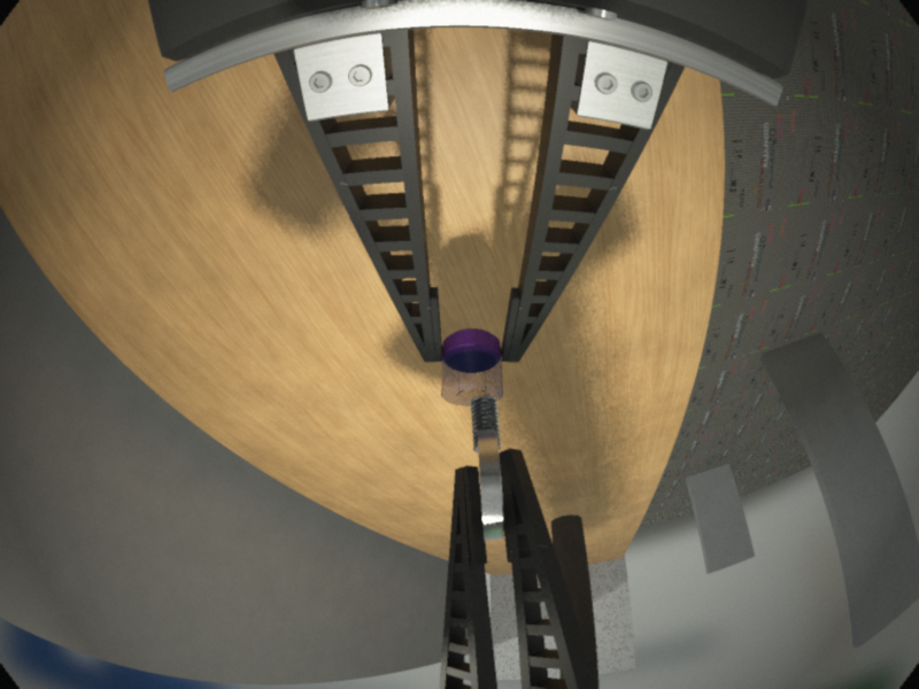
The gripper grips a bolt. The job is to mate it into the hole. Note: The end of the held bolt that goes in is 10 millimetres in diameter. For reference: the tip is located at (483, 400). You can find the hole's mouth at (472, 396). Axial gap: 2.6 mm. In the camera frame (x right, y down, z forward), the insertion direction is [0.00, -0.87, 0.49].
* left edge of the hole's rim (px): (458, 396)
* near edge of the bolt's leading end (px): (483, 395)
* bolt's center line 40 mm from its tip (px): (491, 510)
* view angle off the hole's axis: 69 deg
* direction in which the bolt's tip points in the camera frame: [-0.04, -0.85, 0.53]
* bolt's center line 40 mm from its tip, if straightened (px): (486, 511)
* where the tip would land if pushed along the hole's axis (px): (483, 393)
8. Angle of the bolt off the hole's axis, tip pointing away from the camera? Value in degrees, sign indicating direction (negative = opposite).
2
